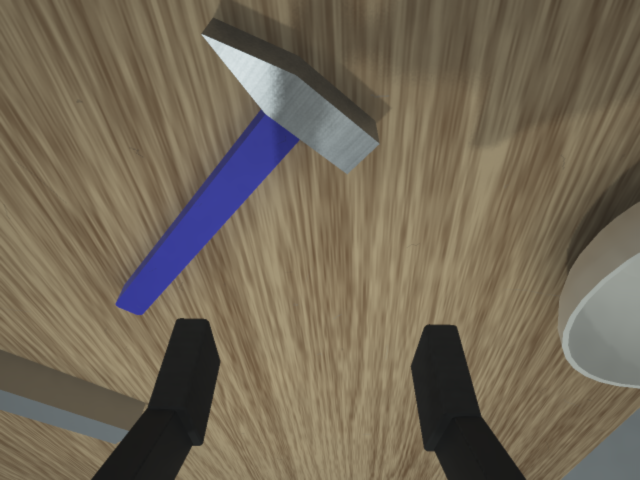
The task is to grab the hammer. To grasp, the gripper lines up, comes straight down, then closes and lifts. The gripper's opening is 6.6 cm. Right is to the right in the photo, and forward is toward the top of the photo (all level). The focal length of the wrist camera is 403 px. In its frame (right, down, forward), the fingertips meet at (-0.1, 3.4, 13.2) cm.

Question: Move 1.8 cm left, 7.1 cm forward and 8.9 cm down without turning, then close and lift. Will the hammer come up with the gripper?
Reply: Yes.
